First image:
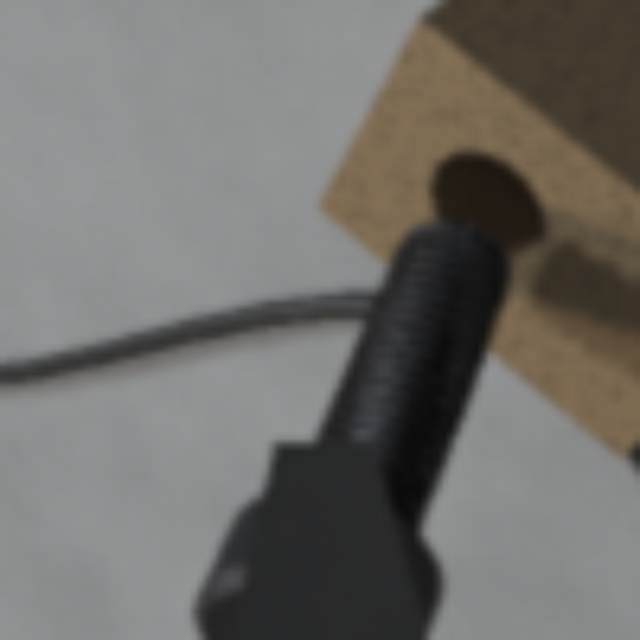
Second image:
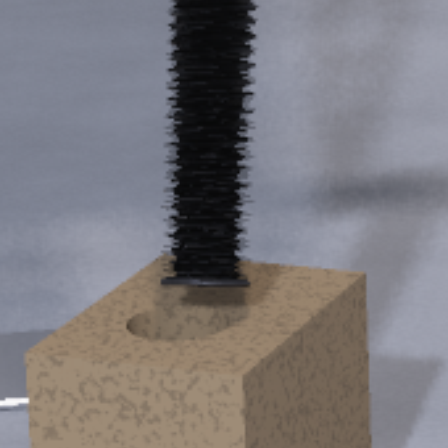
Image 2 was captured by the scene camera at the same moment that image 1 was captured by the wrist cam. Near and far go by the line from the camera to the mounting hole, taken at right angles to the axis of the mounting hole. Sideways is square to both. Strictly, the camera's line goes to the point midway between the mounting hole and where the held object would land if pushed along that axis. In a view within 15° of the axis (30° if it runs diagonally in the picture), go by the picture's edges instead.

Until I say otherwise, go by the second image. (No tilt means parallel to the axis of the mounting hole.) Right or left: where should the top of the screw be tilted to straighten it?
left
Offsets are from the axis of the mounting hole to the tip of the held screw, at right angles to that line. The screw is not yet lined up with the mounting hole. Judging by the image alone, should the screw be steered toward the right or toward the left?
Toward the left
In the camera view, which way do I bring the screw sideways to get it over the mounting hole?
To the left
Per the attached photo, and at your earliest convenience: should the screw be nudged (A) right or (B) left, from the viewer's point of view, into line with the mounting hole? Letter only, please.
B
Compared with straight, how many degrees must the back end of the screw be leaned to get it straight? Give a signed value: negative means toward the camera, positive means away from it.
-19°
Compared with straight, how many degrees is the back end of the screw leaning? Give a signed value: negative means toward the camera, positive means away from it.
+19°
